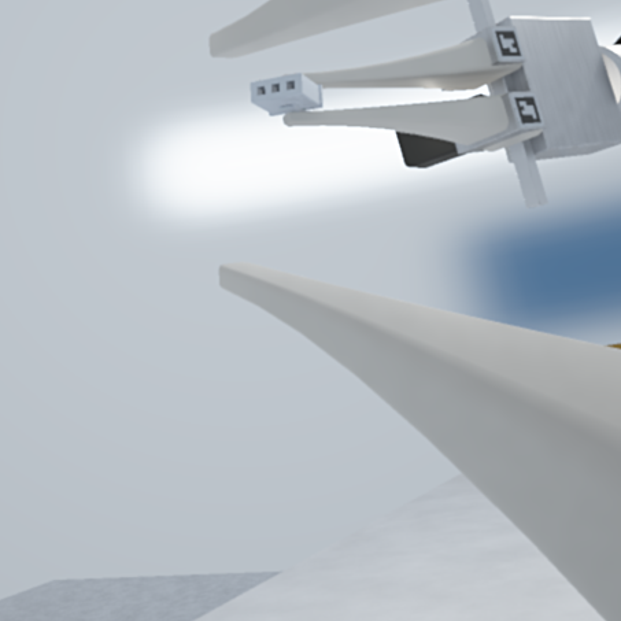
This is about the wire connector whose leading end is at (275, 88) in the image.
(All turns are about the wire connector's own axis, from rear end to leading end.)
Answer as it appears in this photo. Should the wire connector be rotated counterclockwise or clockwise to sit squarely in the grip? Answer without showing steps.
Counterclockwise
